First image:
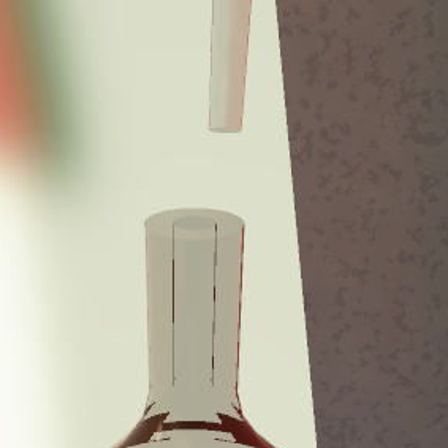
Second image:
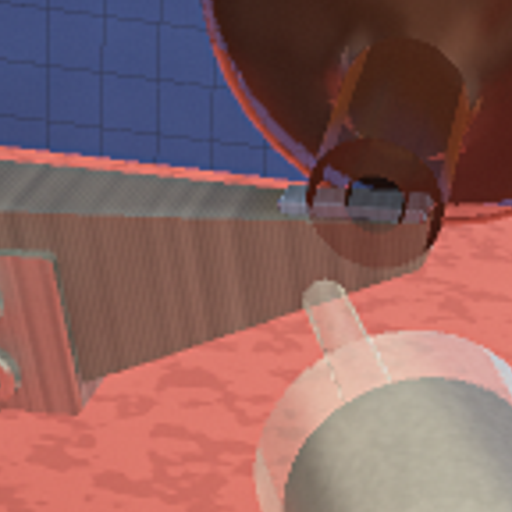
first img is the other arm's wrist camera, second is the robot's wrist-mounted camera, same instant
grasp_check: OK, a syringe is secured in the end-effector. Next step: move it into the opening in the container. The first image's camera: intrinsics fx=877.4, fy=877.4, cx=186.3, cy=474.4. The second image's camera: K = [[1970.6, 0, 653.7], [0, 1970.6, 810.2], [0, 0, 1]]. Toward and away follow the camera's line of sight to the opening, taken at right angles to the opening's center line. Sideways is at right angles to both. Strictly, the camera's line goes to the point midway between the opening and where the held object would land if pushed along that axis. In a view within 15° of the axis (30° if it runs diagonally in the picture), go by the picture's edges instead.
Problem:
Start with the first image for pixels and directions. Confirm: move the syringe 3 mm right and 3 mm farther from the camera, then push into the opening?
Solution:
No. That move goes the wrong way. Swing the syringe's tail end 21.2° closer to the camera, pivoting on its tip. Shift the syringe 3 mm left and 3 mm farther from the camera. Then push it straight in.

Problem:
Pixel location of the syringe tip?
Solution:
x=224, y=130

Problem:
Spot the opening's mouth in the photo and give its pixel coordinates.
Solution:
x=194, y=223

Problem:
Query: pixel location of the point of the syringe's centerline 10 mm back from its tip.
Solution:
x=230, y=17

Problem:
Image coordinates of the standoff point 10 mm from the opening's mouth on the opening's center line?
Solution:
x=195, y=123

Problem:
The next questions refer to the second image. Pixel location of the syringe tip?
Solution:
x=324, y=299

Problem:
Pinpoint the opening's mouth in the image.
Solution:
x=375, y=204

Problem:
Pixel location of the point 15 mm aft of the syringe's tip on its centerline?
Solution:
x=373, y=405

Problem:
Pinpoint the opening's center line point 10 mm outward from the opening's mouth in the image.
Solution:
x=357, y=264

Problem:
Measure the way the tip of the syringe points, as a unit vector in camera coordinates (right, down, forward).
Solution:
[-0.34, -0.66, 0.67]

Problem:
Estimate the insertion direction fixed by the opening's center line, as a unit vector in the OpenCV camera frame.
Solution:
[0.02, -0.67, 0.74]

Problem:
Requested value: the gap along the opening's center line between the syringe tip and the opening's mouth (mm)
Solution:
10

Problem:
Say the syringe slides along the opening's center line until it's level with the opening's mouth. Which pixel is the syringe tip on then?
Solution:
x=343, y=239

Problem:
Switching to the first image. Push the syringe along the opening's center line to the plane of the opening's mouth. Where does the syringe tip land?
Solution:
x=222, y=231

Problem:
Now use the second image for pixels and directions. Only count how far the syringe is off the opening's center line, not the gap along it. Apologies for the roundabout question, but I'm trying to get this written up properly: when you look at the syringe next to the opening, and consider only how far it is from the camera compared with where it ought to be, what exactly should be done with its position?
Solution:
Move it closer to the camera

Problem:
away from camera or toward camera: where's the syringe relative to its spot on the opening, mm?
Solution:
away from camera, 4 mm
